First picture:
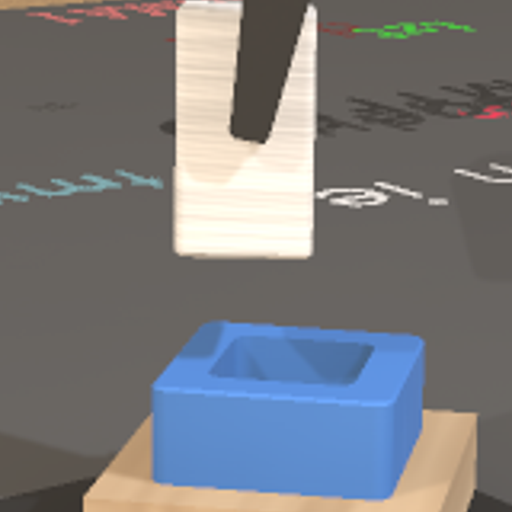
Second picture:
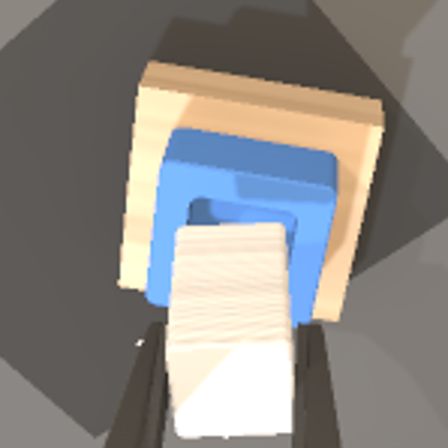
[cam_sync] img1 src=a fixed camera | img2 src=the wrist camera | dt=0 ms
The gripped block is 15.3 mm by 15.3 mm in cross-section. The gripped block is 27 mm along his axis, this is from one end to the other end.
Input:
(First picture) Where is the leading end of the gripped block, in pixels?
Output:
(244, 246)
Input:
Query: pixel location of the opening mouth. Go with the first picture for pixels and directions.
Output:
(293, 359)
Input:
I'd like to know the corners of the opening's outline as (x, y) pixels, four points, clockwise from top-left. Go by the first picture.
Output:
(237, 334), (377, 344), (352, 386), (205, 376)
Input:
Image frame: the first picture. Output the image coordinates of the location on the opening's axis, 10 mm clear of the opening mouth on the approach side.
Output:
(294, 276)
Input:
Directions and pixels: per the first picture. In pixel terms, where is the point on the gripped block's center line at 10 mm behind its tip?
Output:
(245, 160)
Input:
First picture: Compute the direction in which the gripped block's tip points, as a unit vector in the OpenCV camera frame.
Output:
[-0.04, 0.97, 0.24]
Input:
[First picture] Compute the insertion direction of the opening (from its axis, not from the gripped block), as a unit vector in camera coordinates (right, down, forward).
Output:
[-0.04, 0.95, 0.31]
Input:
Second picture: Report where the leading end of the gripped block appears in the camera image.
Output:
(233, 267)
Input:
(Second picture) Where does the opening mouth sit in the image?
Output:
(237, 249)
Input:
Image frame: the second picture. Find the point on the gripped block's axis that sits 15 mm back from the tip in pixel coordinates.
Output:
(232, 331)
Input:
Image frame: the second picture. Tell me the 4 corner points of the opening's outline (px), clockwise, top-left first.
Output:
(190, 195), (299, 213), (282, 300), (178, 283)
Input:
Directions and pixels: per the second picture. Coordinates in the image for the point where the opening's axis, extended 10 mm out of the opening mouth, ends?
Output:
(231, 286)
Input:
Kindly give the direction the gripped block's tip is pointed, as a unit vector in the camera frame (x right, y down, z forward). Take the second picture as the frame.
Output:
[-0.08, -0.49, 0.87]
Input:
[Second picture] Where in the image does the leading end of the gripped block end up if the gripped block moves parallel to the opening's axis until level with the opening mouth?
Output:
(241, 218)
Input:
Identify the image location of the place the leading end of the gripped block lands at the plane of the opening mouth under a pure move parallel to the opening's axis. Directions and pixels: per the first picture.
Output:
(244, 357)
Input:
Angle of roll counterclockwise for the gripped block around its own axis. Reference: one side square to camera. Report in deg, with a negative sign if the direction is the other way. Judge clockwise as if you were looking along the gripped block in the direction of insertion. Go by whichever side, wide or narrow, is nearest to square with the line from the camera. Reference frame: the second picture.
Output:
4
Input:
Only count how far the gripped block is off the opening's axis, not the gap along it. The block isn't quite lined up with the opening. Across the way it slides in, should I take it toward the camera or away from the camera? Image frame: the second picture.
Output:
away
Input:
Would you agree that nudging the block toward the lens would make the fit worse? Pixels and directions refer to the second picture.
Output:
Yes
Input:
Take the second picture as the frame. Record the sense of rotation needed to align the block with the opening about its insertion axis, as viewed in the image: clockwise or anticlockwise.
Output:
clockwise
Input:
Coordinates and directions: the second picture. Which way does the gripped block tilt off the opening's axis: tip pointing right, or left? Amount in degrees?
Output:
5 degrees left
